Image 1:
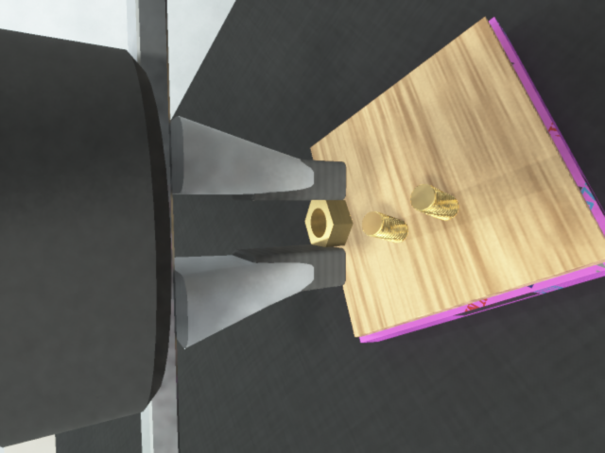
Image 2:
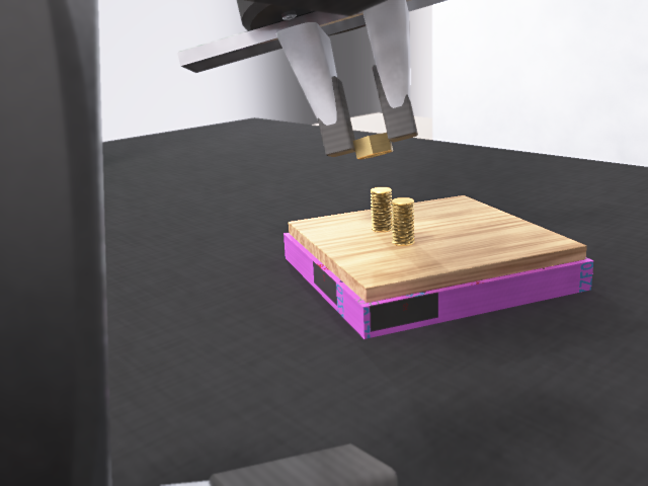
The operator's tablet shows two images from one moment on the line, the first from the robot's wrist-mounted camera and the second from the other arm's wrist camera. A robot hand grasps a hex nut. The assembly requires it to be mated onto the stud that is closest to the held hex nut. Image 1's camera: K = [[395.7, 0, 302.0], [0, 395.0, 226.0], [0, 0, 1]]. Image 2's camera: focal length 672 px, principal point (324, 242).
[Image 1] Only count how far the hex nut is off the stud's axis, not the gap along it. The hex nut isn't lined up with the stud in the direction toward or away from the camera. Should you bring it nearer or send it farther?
Nearer
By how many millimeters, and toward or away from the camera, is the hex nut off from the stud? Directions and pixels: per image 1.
2 mm away from the camera.
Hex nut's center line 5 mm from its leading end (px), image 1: (323, 222)
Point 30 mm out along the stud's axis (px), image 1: (302, 203)
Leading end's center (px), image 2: (375, 155)
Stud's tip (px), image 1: (371, 223)
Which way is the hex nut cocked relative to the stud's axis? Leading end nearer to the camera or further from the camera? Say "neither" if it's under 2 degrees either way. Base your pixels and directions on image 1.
Nearer
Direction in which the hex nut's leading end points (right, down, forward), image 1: [0.87, -0.04, 0.50]
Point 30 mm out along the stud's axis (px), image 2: (379, 106)
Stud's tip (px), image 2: (381, 189)
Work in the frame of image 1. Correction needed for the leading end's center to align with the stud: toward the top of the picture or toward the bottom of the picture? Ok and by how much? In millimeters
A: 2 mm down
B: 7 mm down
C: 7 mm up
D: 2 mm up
D
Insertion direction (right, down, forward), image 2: [0.05, 0.95, 0.32]
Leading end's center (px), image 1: (338, 222)
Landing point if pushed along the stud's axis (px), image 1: (363, 228)
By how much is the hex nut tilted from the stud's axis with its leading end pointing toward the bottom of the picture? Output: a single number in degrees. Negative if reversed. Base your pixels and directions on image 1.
-14
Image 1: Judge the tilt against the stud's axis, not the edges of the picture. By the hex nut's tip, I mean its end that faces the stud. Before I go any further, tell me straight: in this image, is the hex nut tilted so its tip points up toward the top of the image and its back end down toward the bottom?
Yes
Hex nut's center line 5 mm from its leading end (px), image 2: (372, 142)
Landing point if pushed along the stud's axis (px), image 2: (376, 187)
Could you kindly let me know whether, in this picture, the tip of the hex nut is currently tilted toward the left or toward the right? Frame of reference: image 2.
The tip is tilted toward the right.
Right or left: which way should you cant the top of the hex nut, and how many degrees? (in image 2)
Right, 11 degrees
